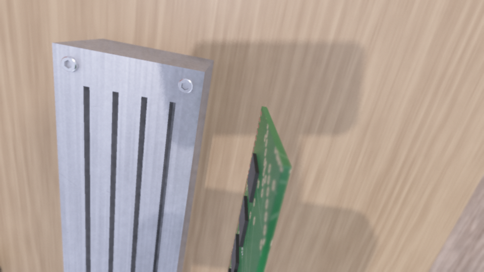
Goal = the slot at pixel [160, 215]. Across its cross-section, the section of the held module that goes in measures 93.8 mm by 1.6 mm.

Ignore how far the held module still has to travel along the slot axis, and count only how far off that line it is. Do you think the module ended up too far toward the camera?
Yes
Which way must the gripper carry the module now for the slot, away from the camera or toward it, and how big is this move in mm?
Away from the camera, 8 mm.
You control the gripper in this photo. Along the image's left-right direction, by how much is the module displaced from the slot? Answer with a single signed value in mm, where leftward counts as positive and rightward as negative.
-29 mm
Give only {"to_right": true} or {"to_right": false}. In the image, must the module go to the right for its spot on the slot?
{"to_right": false}
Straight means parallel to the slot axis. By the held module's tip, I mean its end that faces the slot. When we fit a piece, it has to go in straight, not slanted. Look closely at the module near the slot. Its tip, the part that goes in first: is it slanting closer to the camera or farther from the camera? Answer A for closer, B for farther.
B
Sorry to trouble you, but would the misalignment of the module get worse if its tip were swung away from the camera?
Yes
